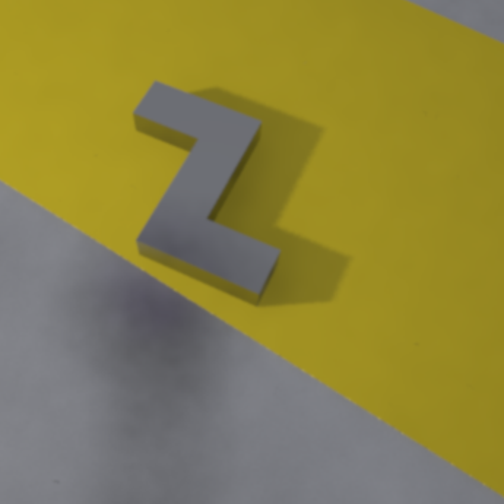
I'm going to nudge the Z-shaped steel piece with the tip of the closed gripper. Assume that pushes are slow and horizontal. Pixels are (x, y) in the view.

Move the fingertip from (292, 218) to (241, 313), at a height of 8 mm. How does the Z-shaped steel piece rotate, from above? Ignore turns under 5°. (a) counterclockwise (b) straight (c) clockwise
c
